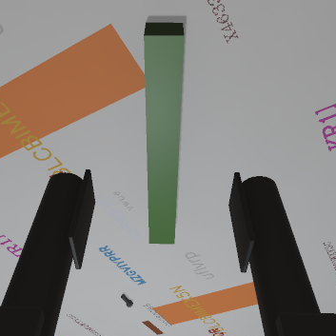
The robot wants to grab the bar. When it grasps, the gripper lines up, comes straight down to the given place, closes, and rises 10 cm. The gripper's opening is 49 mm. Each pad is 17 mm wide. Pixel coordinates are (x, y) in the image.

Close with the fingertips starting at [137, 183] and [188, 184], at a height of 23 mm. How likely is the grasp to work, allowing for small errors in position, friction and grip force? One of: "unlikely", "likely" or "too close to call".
too close to call
